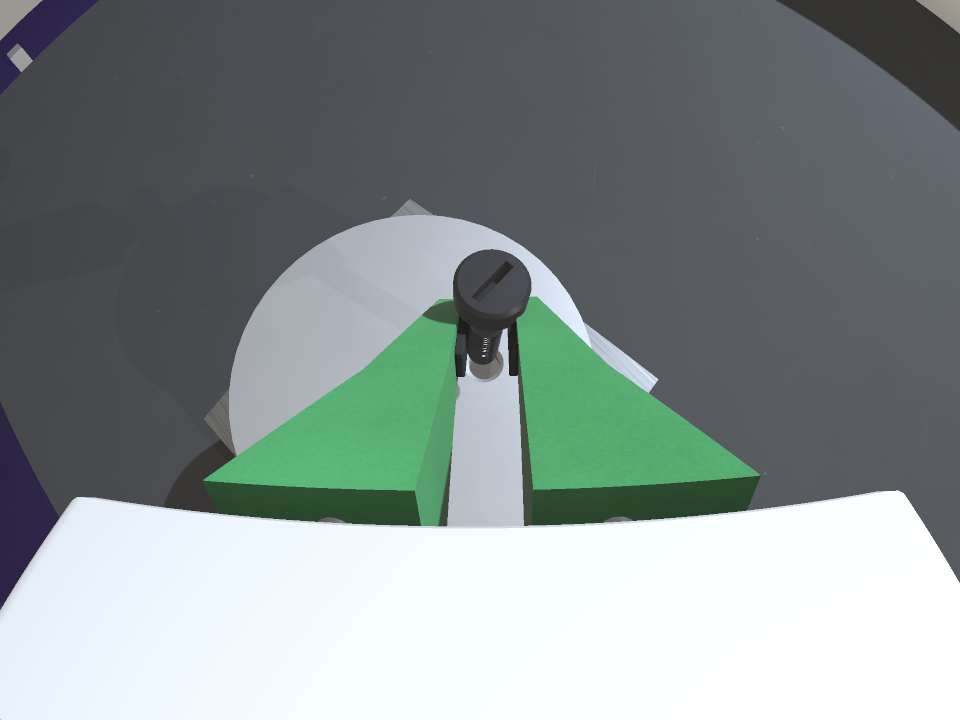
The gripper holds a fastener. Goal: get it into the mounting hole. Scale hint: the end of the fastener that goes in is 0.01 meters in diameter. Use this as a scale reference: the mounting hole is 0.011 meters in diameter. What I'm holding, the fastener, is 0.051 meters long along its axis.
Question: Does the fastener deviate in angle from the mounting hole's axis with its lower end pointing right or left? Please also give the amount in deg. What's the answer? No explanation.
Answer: left, 5 degrees
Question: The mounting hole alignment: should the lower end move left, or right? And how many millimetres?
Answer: 0.0 mm
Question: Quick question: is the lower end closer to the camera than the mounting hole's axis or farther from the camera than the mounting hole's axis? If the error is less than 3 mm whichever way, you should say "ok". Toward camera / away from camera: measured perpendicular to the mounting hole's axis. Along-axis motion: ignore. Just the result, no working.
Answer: ok
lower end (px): (482, 351)
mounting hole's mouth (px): (483, 363)
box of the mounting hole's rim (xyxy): [468, 348, 499, 378]
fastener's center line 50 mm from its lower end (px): (492, 283)
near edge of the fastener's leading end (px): (484, 364)
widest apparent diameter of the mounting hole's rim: 31 px
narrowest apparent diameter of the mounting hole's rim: 29 px
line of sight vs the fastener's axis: 19 degrees
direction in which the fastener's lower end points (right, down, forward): [-0.03, 0.31, 0.95]
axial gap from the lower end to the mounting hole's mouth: 13.4 mm
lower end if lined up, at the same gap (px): (482, 351)
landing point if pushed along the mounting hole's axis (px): (484, 363)
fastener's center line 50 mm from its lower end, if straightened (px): (472, 284)
